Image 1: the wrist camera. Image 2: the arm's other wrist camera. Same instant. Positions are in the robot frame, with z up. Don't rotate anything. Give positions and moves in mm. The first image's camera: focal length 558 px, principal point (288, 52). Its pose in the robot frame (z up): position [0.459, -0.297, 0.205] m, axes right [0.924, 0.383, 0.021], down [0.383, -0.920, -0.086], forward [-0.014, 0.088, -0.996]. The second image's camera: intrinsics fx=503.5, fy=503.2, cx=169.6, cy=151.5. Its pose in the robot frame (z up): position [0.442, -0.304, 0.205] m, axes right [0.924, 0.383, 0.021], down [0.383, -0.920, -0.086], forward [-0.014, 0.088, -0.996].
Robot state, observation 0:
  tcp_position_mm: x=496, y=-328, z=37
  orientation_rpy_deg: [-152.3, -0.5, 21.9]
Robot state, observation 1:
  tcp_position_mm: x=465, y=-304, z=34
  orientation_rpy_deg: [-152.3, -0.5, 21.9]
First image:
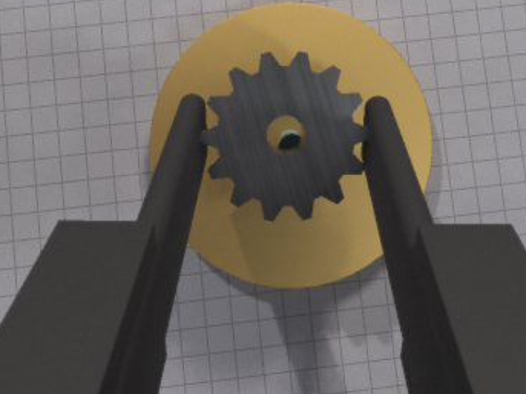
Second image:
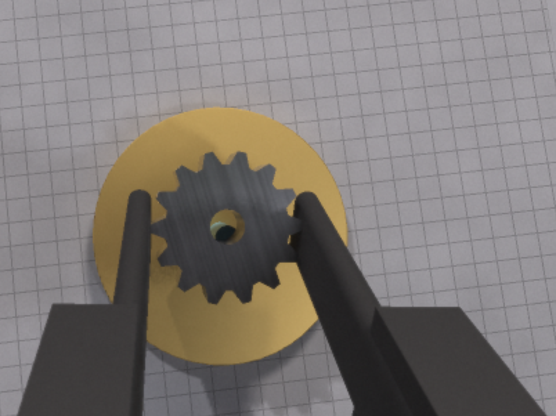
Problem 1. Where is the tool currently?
x=465, y=-304, z=34

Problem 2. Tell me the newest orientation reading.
[-152.3, -0.5, 21.9]

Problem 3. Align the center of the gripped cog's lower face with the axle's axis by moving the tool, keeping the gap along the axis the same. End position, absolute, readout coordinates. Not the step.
x=469, y=-308, z=34

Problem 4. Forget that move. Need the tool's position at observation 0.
x=496, y=-328, z=37
